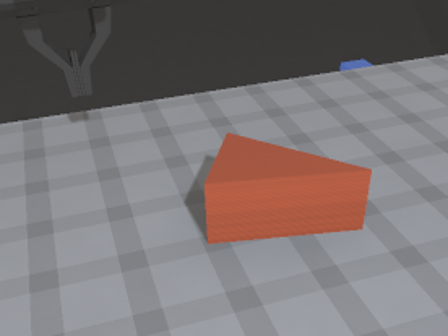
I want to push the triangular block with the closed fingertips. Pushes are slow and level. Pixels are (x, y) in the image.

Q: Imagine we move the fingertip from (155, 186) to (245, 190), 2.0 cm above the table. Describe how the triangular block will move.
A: It slides along with almost no turn.
